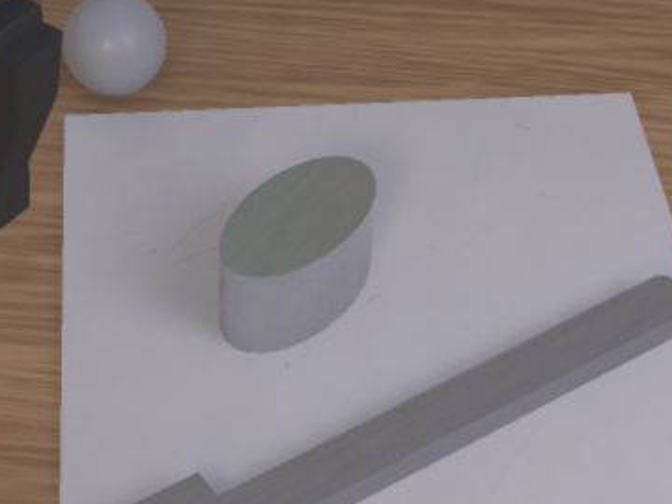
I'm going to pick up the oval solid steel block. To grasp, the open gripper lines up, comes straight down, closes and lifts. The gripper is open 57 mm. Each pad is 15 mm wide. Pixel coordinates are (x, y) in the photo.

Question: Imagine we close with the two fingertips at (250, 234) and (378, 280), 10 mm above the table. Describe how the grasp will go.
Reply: It's held firmly, and lifts cleanly.
